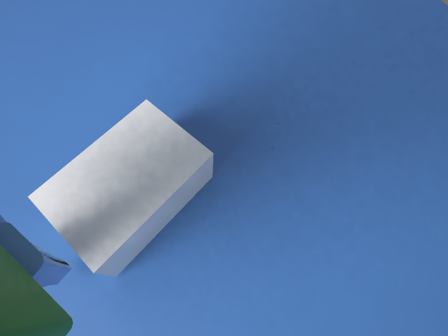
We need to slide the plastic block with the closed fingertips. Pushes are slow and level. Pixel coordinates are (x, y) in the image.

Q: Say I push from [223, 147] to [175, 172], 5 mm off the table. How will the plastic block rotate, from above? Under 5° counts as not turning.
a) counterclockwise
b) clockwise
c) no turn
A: c
